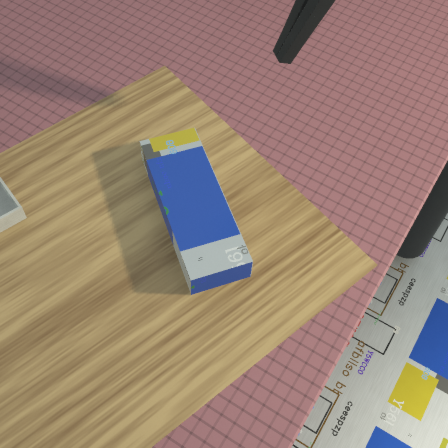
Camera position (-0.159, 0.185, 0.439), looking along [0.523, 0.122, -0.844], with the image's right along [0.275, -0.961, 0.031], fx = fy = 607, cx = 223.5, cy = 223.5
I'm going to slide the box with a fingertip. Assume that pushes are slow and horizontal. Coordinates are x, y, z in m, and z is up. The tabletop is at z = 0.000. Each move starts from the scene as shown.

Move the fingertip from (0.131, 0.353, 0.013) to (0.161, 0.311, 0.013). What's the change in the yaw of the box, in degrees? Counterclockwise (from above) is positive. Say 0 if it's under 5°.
-22

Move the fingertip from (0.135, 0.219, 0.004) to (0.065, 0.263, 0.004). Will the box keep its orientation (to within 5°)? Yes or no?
No

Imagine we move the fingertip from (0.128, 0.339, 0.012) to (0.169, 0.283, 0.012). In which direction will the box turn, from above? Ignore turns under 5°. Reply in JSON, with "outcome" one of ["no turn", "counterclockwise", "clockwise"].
{"outcome": "clockwise"}
